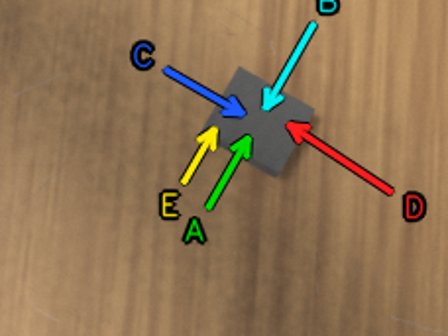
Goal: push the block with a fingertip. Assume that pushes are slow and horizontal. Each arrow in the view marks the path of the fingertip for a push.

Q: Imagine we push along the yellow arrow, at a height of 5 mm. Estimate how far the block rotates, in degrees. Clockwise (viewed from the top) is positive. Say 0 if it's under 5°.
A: 29
